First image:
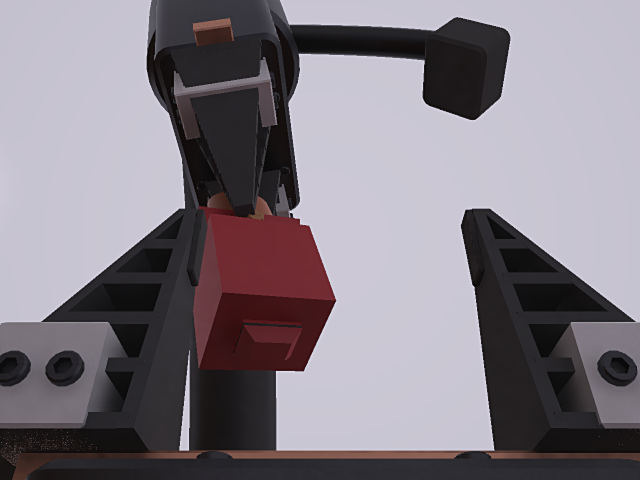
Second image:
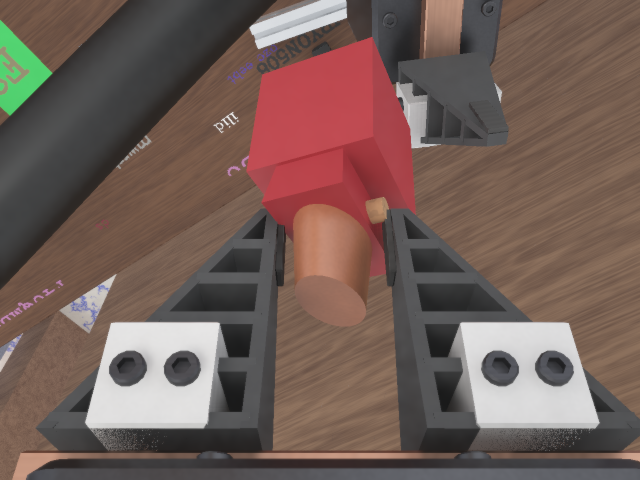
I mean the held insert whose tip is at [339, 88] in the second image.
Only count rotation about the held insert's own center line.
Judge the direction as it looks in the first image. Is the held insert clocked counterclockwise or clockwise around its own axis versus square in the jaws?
Clockwise
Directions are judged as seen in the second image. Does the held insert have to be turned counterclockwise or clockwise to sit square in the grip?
Clockwise
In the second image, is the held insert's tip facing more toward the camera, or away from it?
Away
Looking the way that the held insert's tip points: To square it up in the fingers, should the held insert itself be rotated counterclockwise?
No
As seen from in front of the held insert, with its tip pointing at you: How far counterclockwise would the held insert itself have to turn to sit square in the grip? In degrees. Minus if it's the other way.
+23.7
